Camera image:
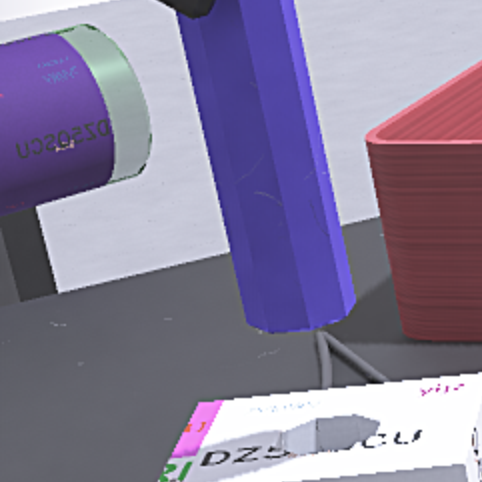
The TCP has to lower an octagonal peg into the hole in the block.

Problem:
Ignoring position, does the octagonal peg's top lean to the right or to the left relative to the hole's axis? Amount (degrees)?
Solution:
0°
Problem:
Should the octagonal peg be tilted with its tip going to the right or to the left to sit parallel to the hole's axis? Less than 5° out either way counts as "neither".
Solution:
neither
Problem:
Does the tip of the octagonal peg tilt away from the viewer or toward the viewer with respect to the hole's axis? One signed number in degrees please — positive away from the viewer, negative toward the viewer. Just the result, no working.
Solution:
0
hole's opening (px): (327, 432)
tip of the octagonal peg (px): (302, 315)
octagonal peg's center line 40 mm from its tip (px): (249, 72)
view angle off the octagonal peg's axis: 72°
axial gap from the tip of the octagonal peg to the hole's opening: 20.6 mm
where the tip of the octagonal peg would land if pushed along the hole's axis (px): (327, 432)
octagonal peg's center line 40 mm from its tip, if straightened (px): (250, 72)
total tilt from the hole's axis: 1°
